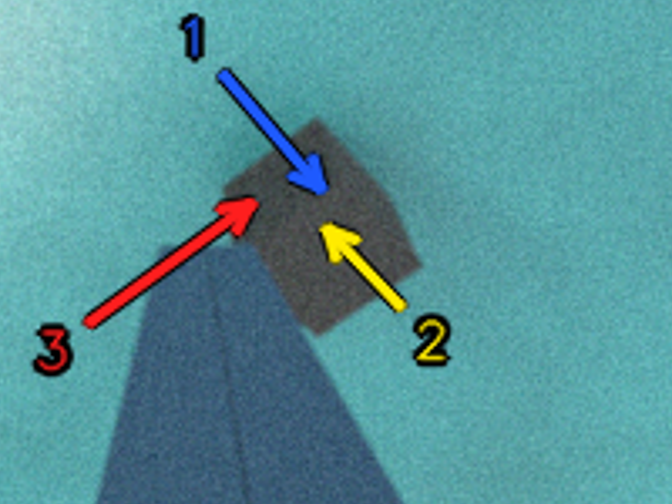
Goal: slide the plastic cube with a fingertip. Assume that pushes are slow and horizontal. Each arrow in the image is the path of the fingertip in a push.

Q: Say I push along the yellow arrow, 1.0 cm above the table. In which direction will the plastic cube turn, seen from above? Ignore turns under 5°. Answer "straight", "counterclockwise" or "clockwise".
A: straight
